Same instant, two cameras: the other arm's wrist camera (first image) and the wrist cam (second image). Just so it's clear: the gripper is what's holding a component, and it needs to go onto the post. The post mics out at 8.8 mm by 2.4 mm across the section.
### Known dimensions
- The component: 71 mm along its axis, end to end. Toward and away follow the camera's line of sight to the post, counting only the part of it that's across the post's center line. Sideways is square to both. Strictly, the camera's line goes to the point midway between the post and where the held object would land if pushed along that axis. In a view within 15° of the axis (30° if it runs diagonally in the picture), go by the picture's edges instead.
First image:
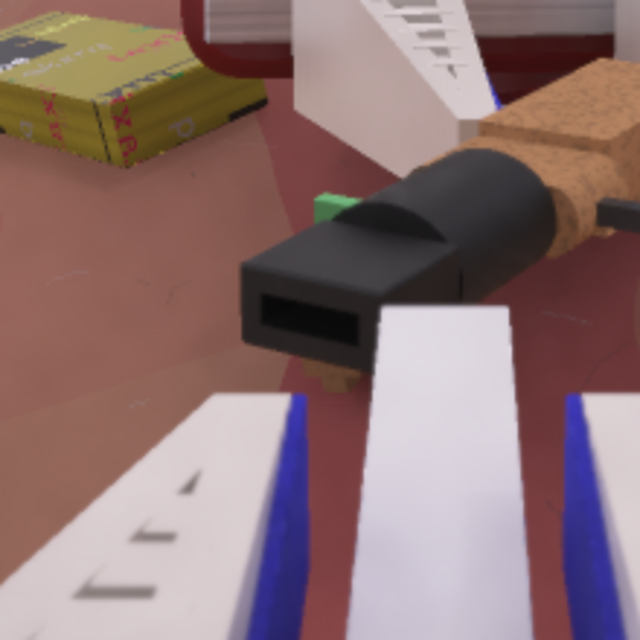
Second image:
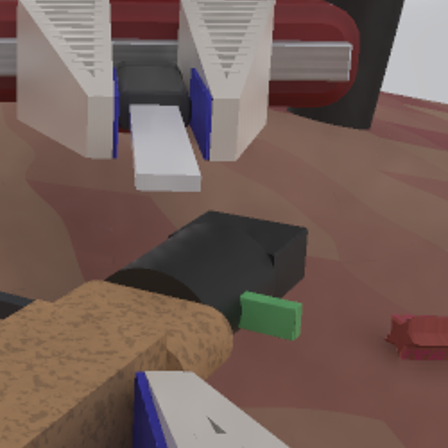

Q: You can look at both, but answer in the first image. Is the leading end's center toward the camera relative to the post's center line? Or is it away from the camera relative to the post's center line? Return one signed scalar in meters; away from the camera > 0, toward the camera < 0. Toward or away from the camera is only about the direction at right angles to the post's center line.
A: +0.0058
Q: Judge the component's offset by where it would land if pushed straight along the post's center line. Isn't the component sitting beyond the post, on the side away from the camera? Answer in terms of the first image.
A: Yes
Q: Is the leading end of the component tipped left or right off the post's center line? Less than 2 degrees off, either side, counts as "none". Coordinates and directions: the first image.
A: Left
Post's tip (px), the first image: [445, 322]
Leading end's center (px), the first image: [309, 319]
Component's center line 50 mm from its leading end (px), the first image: [578, 155]
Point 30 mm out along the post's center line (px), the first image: [447, 185]
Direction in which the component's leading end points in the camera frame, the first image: [-0.49, 0.20, -0.85]
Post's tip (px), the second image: [168, 182]
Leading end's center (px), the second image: [255, 243]
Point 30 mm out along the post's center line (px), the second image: [183, 254]
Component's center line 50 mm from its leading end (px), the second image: [51, 396]
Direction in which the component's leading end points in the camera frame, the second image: [0.57, -0.23, 0.79]
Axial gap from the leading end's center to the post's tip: 0.0113 m
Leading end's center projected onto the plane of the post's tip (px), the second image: [244, 217]
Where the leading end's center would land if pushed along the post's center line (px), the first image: [295, 382]
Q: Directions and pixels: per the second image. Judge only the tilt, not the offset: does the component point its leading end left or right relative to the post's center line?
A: Right
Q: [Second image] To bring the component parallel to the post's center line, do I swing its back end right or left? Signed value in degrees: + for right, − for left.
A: +27
